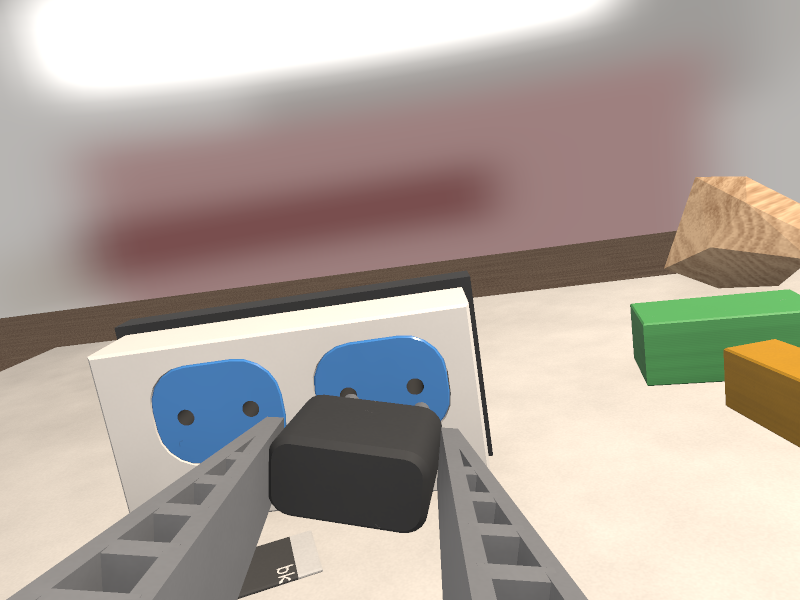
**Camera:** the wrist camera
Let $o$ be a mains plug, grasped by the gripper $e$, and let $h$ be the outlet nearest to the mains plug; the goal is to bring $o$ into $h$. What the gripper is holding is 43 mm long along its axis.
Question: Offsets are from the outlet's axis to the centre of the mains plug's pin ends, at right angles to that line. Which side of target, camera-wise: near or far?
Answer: Far.
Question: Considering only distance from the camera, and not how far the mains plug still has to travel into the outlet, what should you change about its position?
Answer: Move it closer to the camera
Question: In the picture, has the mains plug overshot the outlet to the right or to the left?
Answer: It has overshot to the right.
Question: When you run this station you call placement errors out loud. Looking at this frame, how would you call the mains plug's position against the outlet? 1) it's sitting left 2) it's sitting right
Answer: 2
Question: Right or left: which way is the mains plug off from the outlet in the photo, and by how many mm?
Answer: Right, 2 mm
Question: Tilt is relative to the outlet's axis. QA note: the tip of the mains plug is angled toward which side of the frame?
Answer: Right
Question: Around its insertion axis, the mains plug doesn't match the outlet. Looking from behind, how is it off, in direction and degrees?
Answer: Clockwise by 12°
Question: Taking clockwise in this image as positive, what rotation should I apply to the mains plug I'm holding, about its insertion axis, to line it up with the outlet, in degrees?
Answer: -12°
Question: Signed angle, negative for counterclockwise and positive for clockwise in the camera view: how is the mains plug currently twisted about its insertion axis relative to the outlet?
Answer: 12°
